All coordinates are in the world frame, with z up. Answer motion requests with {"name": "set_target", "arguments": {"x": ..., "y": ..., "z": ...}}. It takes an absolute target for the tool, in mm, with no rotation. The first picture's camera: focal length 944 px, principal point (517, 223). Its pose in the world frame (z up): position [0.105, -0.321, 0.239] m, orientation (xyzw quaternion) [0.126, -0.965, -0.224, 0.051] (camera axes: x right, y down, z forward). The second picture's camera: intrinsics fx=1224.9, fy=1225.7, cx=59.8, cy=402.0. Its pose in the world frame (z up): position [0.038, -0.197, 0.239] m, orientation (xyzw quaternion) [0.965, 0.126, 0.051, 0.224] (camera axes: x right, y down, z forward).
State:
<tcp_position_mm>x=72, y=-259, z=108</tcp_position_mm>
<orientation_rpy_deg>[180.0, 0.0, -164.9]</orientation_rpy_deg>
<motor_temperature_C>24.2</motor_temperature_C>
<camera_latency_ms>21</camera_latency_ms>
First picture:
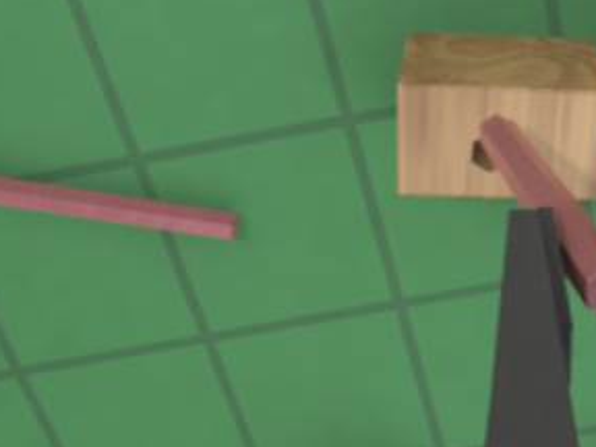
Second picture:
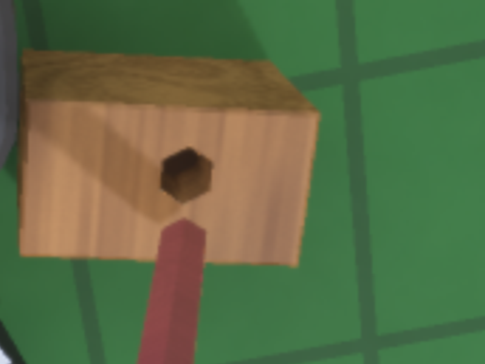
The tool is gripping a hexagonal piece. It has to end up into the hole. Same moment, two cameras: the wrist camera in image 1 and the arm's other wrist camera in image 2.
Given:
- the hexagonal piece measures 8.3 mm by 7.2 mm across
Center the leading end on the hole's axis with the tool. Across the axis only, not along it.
{"name": "set_target", "arguments": {"x": 71, "y": -251, "z": 108}}
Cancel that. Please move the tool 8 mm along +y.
{"name": "set_target", "arguments": {"x": 72, "y": -251, "z": 108}}
